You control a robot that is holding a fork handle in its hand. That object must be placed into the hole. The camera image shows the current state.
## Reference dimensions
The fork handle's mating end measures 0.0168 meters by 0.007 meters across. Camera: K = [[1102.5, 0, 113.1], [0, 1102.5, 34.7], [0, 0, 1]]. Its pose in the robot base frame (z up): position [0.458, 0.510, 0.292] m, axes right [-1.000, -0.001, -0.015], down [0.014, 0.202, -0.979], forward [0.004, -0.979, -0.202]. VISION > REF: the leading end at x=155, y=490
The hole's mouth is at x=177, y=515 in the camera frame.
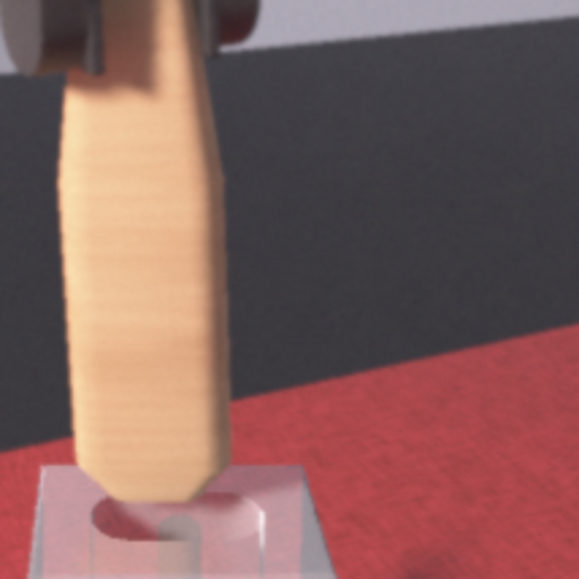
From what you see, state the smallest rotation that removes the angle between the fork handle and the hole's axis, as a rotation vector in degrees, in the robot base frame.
[2, -3, 0]
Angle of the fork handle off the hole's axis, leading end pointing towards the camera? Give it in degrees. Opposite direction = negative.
-2
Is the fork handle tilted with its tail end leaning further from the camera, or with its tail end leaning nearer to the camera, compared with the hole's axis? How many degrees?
nearer, 2°
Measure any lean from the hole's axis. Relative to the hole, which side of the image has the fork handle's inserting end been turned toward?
Right
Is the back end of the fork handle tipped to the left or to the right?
left
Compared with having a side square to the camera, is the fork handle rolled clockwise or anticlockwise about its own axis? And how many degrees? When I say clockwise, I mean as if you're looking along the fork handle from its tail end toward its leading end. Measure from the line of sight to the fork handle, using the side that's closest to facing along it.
clockwise, 6°
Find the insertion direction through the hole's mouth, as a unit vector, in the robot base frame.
[0.01, 0.05, -1.00]
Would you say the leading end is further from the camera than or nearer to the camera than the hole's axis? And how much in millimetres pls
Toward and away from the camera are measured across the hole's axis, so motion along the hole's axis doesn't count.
further, 2 mm
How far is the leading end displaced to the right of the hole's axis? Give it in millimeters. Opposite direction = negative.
-2
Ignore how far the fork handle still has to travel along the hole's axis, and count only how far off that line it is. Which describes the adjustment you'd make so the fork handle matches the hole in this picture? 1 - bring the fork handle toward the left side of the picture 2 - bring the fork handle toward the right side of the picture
2
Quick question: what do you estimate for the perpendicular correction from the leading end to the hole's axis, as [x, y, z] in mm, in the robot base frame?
[-2.3, 2.0, 0.1]
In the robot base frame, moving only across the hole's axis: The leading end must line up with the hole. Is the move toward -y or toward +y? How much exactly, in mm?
+y, 2 mm
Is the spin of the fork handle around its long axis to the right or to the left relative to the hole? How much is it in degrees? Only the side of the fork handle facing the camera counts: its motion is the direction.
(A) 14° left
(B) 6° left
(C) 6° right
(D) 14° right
B
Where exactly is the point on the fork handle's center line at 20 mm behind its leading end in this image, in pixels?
x=147, y=319
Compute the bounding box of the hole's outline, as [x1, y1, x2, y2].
[91, 491, 264, 540]
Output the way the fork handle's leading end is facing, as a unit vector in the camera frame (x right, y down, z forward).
[0.05, 0.98, 0.20]
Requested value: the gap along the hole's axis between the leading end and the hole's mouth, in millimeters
2 mm
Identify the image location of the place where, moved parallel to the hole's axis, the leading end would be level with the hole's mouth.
x=155, y=504
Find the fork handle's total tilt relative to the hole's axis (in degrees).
3°
